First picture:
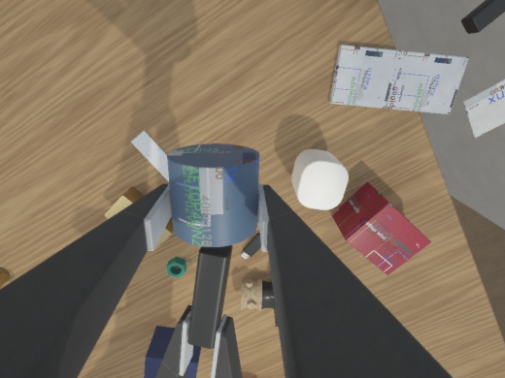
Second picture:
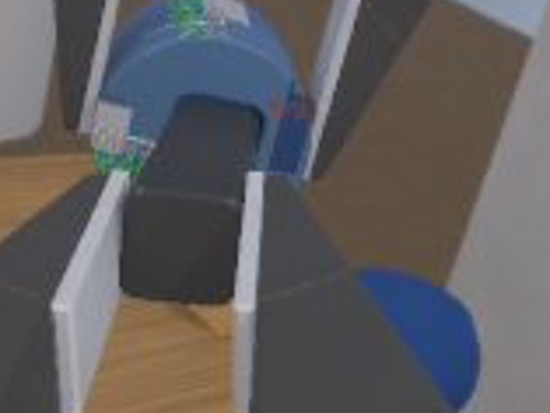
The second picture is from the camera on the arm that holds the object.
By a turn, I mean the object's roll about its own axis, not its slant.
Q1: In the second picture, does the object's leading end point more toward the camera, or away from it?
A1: Away

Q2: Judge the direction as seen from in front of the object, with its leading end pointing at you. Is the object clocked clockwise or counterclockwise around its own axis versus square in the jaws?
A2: Counterclockwise

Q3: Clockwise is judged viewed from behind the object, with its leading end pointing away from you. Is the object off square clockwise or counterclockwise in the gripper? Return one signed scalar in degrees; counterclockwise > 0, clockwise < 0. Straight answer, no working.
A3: -6

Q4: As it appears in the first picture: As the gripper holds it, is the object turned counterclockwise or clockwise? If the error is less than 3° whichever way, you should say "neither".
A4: Counterclockwise

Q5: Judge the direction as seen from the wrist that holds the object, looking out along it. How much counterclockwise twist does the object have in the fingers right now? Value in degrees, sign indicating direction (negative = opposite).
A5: -6
